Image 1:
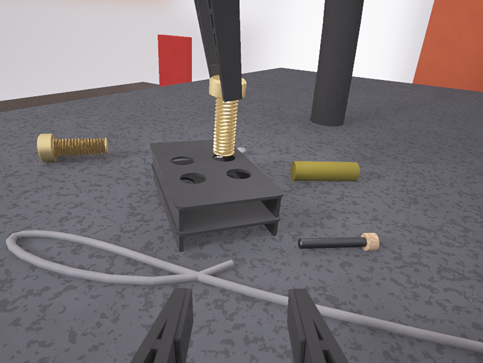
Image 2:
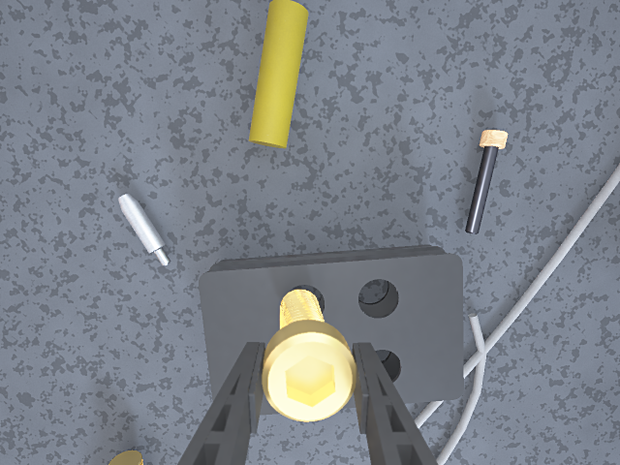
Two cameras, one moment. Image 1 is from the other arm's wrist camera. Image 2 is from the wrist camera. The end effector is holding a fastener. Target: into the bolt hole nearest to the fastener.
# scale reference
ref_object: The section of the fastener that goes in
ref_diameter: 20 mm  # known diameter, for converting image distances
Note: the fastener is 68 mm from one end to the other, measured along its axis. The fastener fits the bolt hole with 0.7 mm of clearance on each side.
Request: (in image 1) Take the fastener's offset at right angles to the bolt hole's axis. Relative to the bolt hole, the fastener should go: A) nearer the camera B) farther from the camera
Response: A

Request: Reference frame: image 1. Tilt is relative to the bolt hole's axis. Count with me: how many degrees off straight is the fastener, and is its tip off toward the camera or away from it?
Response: 3 degrees, away from the camera.

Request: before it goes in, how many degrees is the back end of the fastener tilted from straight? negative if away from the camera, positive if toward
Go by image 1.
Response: +3°
